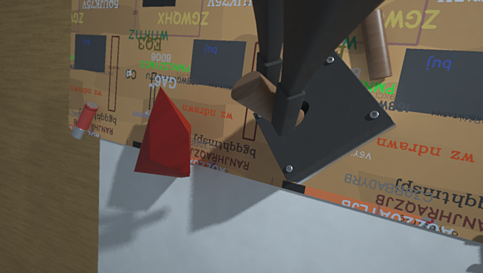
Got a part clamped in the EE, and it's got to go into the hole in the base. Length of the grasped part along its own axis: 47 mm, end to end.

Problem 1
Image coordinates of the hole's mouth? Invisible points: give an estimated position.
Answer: [297, 111]
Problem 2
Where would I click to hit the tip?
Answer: [292, 119]
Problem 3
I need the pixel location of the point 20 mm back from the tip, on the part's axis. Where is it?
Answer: [275, 107]
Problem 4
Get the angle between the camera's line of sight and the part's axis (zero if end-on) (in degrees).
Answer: 28 degrees
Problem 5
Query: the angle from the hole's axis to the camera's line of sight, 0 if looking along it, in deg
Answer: 29 degrees
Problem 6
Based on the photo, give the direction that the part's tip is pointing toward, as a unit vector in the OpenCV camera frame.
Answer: [0.54, 0.22, 0.81]
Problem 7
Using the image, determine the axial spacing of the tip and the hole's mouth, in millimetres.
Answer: 27 mm
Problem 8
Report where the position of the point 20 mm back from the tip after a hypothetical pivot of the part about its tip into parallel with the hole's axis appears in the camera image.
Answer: [274, 109]
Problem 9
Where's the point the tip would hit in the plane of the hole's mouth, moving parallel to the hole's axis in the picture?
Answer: [310, 130]
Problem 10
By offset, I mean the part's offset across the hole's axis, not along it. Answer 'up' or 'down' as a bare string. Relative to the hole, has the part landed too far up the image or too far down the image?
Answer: down
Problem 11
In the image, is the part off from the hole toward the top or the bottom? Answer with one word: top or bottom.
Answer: bottom
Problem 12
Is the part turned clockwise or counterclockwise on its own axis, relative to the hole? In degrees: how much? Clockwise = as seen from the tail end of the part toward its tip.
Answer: counterclockwise, 1 degree
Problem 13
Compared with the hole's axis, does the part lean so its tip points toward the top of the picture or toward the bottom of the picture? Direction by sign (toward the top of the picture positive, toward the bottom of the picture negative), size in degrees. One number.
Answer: -1
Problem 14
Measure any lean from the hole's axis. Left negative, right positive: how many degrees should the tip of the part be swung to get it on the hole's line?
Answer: 2°
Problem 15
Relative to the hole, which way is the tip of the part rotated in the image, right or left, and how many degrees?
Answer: Left, 2 degrees
